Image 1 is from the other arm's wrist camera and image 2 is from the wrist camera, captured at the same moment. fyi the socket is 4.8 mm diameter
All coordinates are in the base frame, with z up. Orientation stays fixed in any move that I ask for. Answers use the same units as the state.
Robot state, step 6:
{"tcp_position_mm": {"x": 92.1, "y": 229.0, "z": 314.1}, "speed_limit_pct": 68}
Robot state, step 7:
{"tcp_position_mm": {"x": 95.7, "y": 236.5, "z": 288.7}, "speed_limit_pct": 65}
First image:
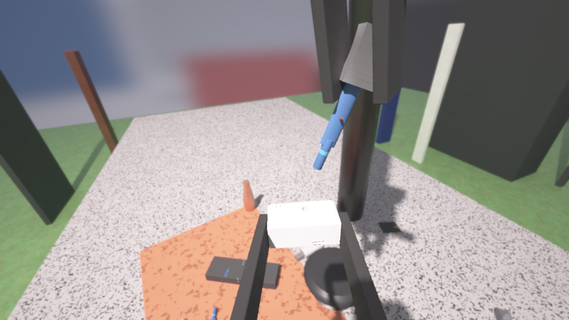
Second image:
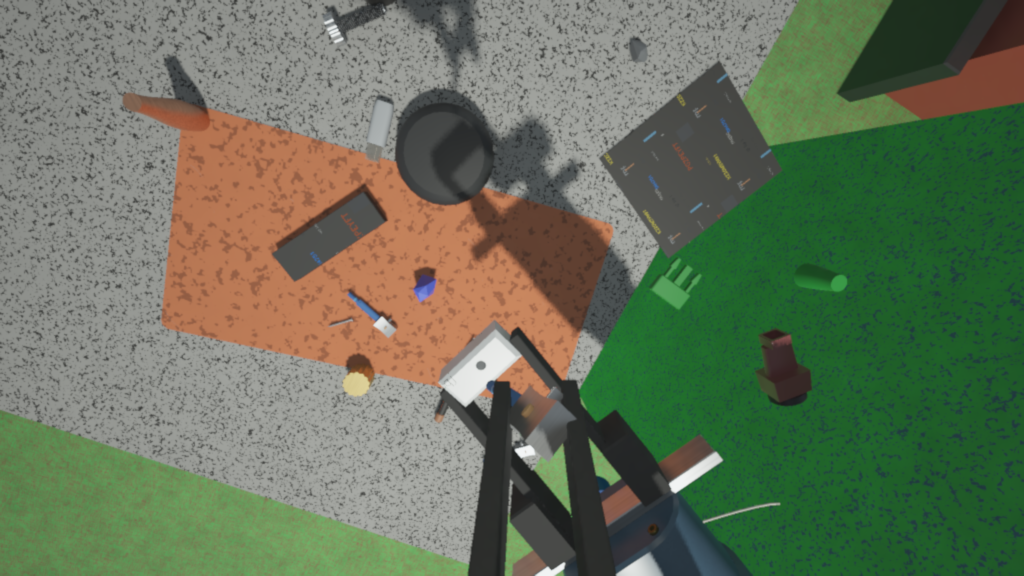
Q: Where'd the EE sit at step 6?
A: {"x": 92.1, "y": 229.0, "z": 314.1}
